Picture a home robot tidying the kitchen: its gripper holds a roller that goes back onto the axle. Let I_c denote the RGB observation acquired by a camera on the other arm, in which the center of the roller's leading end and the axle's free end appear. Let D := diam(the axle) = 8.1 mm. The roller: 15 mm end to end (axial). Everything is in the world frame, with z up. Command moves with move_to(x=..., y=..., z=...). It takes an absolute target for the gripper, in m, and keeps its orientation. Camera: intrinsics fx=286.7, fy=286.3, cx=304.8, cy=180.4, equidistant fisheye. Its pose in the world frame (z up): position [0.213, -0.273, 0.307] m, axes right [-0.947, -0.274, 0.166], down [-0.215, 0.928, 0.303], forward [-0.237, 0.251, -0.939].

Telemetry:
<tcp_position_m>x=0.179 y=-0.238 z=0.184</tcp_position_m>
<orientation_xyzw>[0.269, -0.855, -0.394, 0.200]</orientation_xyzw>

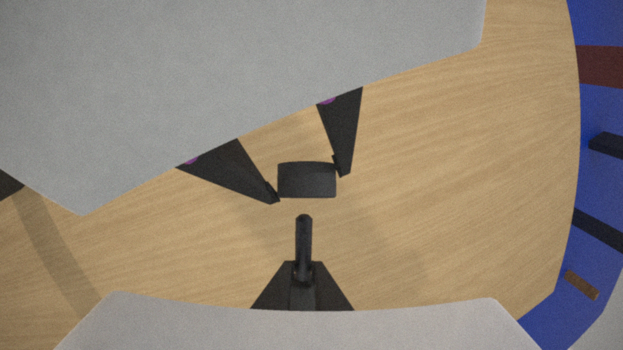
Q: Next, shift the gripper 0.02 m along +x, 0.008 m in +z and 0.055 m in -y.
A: move_to(x=0.199, y=-0.293, z=0.192)

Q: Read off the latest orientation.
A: [0.269, -0.855, -0.394, 0.200]

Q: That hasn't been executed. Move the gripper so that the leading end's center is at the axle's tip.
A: move_to(x=0.178, y=-0.230, z=0.185)
